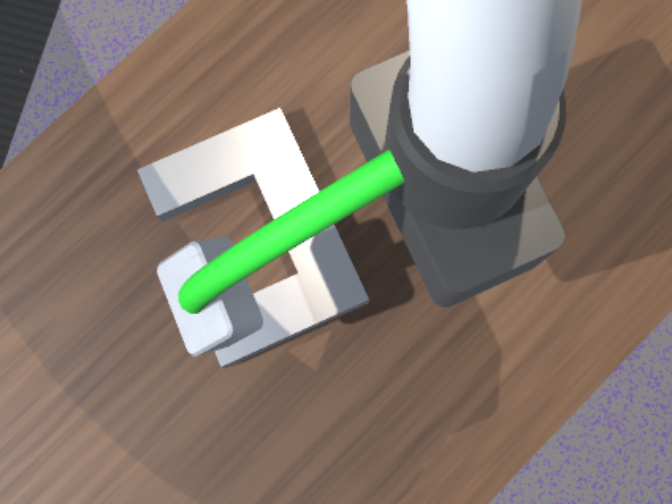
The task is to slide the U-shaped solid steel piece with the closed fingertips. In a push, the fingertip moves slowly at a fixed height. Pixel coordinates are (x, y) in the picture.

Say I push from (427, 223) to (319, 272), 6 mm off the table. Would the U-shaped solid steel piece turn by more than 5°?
Yes.
